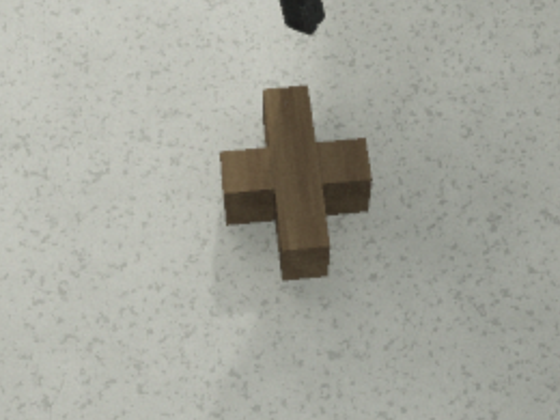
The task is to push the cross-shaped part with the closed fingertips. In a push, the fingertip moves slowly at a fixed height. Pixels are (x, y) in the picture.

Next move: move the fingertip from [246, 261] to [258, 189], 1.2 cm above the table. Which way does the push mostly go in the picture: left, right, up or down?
up

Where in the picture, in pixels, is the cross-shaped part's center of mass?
[295, 182]

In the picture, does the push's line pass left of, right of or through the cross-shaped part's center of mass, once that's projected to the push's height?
Left of it

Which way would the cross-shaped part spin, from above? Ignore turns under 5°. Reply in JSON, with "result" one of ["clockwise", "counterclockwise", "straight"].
{"result": "clockwise"}
